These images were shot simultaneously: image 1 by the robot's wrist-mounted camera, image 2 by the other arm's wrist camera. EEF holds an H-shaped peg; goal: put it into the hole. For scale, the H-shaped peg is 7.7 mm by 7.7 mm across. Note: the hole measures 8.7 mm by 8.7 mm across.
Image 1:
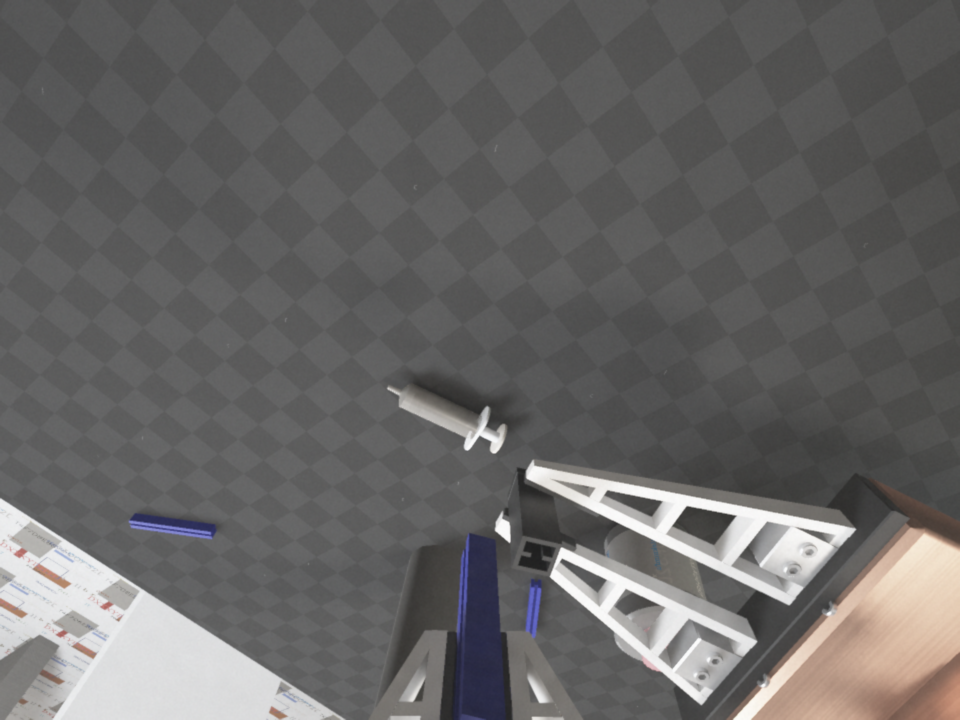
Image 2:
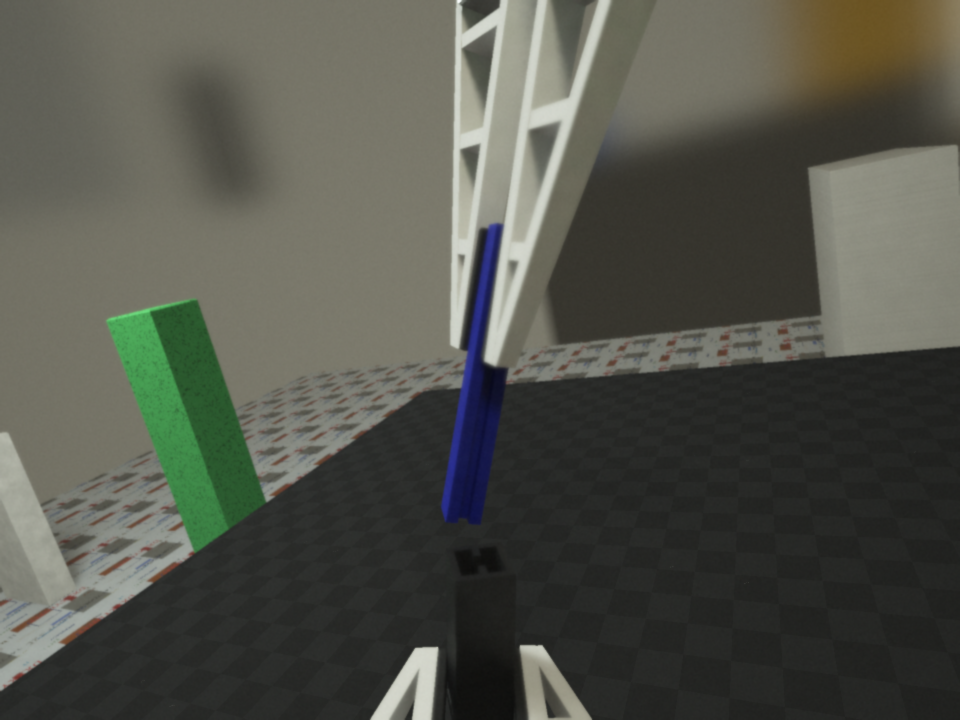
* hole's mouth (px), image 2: (479, 560)
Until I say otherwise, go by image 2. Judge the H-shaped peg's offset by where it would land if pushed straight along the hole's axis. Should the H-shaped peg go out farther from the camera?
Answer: No
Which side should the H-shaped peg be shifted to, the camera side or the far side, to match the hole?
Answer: The camera side, 16.2 mm.
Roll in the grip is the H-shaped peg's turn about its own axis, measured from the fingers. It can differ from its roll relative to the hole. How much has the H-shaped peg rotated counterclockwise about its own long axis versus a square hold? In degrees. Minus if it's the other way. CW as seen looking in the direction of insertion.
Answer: -15.0
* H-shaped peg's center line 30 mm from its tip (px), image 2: (483, 384)
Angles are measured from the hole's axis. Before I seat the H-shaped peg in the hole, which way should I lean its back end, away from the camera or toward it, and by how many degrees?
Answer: Toward the camera, by 3.7 degrees.
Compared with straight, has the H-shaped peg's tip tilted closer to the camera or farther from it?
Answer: Closer to the camera.
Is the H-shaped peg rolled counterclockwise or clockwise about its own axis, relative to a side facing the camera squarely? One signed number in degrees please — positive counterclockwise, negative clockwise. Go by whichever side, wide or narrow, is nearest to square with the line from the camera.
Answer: 13.5
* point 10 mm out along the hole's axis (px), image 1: (539, 582)
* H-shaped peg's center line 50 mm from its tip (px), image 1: (478, 679)
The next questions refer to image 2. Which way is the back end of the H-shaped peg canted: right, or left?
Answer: It's canted right.
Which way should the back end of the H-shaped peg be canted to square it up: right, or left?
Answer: It should be canted left.
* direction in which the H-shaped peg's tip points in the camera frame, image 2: [-0.17, 0.98, 0.14]
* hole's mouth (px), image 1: (536, 556)
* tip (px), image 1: (478, 548)
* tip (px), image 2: (460, 515)
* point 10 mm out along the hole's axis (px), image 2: (479, 513)
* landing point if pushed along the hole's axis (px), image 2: (460, 519)
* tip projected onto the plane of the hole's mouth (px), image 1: (478, 546)
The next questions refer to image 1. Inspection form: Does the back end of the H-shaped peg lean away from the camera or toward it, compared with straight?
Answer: The back end leans 10.3° toward the camera.
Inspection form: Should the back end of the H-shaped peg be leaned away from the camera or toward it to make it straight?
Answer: The back end should be leaned 10.3° away from the camera.
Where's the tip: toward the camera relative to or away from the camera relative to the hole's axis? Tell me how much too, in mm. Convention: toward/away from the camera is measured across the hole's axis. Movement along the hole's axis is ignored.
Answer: toward, 4.3 mm
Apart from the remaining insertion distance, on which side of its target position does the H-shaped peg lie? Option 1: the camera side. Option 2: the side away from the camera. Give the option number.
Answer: 1
